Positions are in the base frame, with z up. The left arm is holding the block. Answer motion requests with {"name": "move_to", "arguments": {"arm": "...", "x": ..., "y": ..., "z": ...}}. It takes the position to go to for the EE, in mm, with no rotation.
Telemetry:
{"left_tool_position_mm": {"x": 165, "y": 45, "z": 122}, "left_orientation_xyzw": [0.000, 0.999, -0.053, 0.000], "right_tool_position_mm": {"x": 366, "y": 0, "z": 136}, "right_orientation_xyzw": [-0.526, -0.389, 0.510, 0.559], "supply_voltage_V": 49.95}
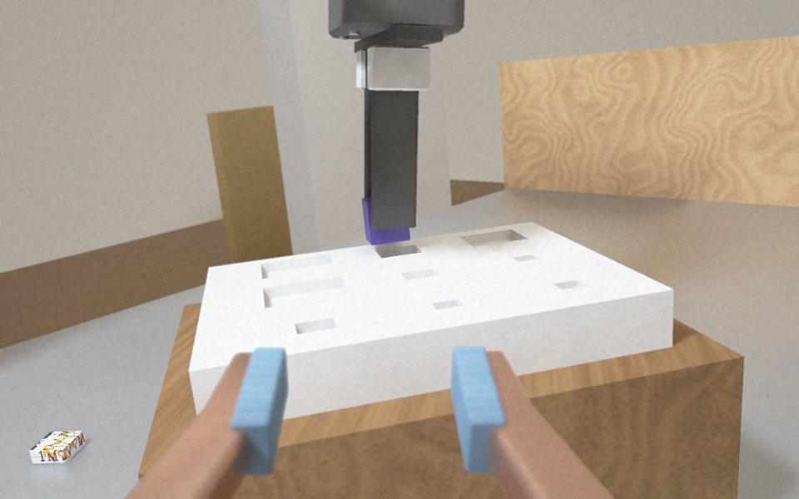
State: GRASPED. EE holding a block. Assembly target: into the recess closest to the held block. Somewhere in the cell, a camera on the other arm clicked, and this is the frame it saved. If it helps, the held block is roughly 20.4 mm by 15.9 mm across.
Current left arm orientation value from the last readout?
[0.000, 0.999, -0.053, 0.000]
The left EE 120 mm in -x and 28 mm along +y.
{"name": "move_to", "arguments": {"arm": "left", "x": 45, "y": 73, "z": 122}}
